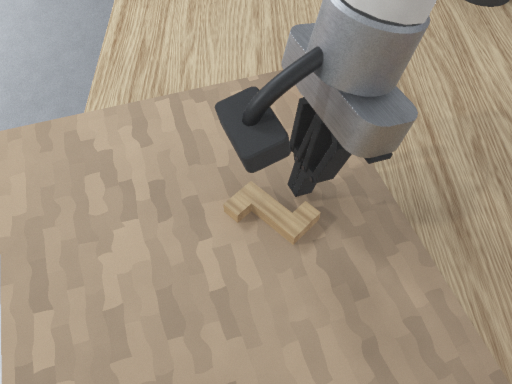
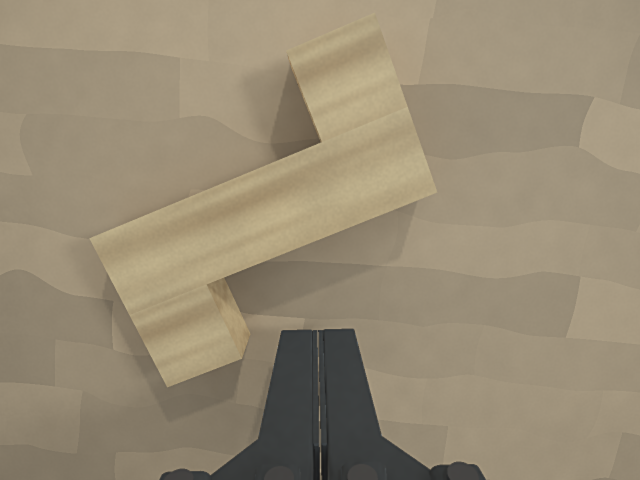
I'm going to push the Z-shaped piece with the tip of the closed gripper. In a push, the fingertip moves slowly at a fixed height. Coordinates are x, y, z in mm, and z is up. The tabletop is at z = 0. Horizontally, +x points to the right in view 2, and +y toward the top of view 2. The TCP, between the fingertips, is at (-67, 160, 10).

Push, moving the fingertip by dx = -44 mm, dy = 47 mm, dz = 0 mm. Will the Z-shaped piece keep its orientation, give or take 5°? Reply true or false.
false

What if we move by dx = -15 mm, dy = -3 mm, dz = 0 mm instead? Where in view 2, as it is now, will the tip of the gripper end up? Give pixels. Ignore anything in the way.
(259, 374)
